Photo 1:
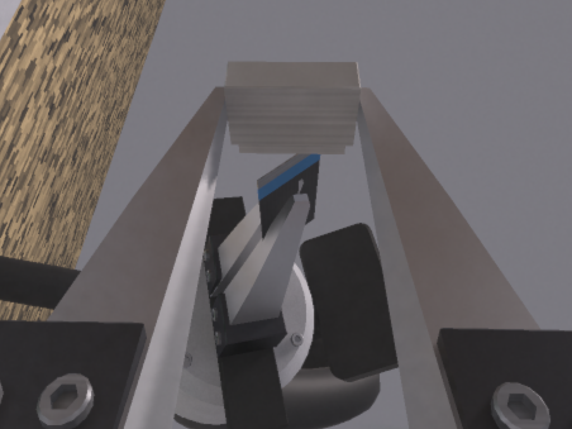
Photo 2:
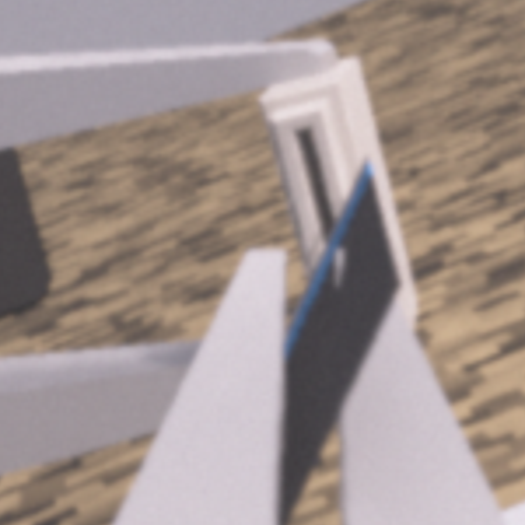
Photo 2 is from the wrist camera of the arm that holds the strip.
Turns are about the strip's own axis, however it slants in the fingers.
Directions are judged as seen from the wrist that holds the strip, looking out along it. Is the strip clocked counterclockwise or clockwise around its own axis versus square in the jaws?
Clockwise

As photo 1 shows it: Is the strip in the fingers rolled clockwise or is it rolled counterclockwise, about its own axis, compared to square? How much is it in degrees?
24 deg counterclockwise

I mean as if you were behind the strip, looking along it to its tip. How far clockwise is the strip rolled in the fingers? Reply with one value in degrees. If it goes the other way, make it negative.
+24

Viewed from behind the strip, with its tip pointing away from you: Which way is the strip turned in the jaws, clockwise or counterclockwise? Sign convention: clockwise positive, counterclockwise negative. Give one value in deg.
+24
